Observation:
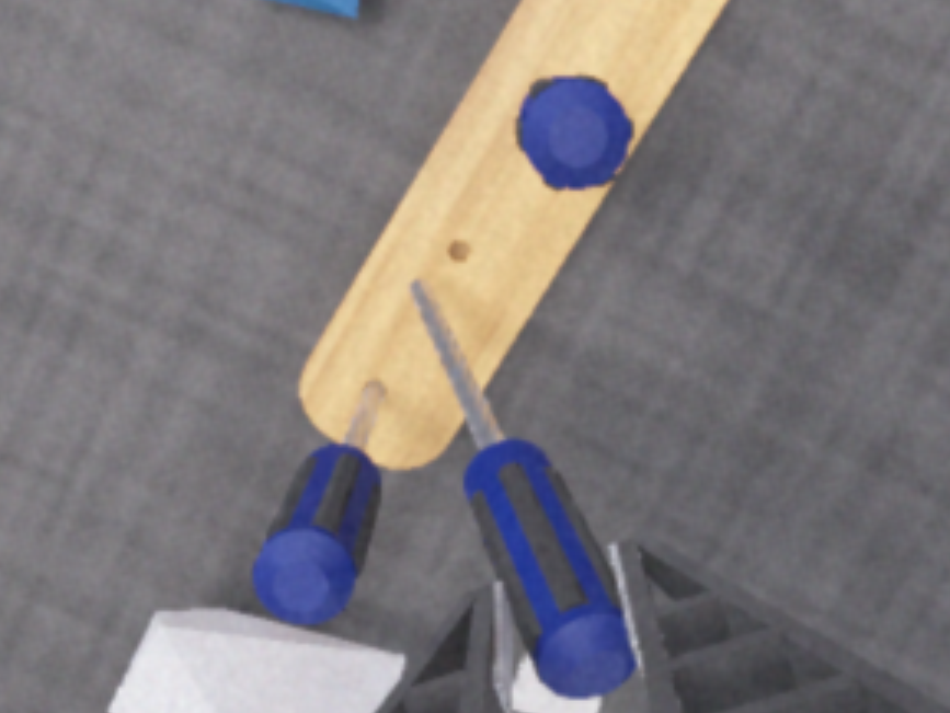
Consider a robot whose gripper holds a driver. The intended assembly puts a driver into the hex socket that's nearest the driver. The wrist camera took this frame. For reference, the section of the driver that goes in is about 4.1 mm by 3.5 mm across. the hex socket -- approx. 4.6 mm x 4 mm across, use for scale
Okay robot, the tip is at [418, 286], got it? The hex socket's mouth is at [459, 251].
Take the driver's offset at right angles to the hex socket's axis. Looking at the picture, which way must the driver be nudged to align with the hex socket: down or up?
Up
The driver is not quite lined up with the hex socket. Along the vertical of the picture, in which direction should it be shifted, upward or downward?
Upward
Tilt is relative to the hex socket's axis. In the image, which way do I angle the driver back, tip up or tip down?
Tip down
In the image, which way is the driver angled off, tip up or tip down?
Tip up
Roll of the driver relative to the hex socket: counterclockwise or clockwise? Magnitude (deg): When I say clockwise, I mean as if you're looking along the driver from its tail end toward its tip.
Hard to tell from this view: somewhere between 36 degrees clockwise and 1 degree counterclockwise. I'd look again from closer, or from another side.
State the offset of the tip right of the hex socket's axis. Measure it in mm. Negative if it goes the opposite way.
-7.0
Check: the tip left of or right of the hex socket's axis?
left
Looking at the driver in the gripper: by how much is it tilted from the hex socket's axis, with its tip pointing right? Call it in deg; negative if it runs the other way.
-14
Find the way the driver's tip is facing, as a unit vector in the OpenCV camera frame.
[-0.26, -0.48, 0.84]
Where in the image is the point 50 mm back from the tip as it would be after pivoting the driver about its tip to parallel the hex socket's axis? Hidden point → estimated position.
[399, 341]
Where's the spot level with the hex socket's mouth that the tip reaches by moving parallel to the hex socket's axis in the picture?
[423, 272]
